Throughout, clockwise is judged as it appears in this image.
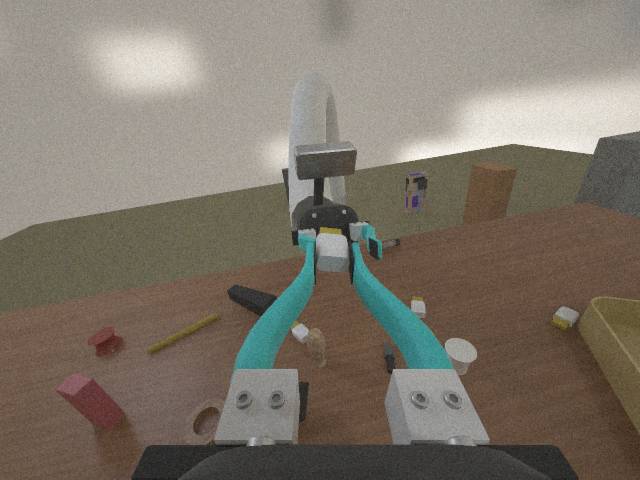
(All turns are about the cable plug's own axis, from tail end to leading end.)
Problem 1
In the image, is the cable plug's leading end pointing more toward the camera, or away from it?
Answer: Away

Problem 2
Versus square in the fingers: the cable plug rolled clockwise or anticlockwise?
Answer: Clockwise
